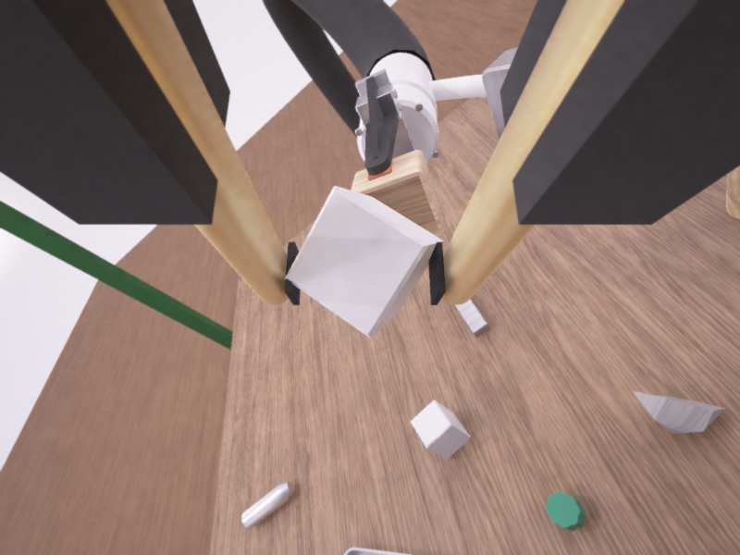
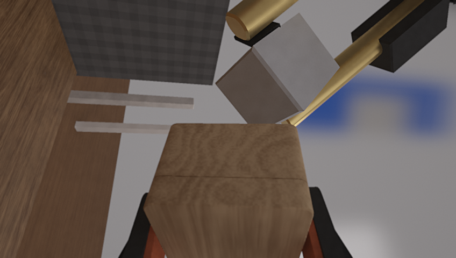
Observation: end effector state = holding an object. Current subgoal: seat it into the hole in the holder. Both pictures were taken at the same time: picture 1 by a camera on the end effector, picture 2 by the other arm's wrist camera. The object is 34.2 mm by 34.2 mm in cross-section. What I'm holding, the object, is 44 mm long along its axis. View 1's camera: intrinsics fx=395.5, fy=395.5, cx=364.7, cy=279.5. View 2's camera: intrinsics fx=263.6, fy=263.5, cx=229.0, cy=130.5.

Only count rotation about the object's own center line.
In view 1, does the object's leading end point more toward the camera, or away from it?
Away
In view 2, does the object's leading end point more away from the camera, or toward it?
Toward
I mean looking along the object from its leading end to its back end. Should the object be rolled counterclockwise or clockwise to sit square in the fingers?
Clockwise
